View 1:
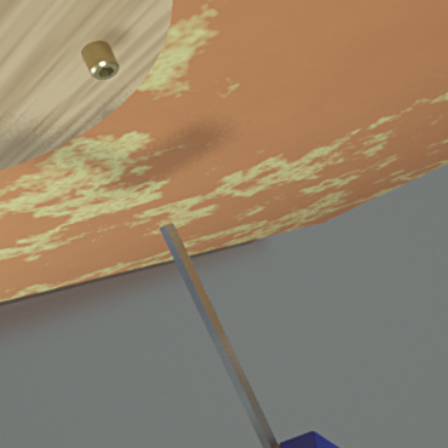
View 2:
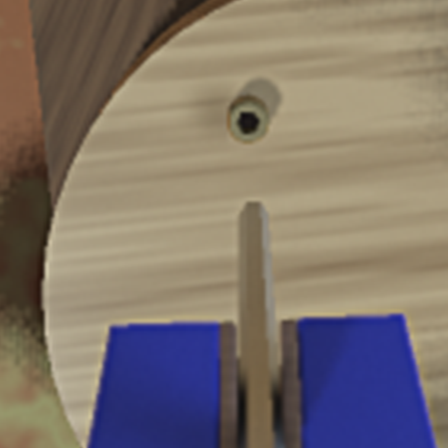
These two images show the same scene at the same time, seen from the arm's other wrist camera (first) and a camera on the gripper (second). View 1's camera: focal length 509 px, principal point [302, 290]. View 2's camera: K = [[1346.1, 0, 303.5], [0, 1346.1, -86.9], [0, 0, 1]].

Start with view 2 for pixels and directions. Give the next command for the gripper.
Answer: Twist the held item 5 deg counterclockwise, as seen from its back end. Move the held item 3.3 mm toward the top of the picture. Then slide it straight in.
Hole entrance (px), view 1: [106, 72]
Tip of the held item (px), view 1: [166, 226]
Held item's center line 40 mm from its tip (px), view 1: [259, 421]
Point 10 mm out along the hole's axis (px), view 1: [127, 118]
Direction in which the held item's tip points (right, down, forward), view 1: [-0.43, -0.90, 0.03]
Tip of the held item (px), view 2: [253, 213]
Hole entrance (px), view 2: [248, 122]
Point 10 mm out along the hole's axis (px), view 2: [248, 138]
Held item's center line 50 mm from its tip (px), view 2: [259, 401]
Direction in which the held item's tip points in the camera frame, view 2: [-0.05, -0.04, 1.00]
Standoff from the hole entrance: 33.1 mm
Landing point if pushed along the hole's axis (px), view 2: [251, 147]
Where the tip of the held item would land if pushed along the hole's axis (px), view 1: [92, 69]

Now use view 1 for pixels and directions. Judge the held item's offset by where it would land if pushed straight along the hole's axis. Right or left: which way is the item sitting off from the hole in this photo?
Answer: left

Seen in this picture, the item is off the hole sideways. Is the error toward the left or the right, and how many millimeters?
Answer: Toward the left, 2.1 mm
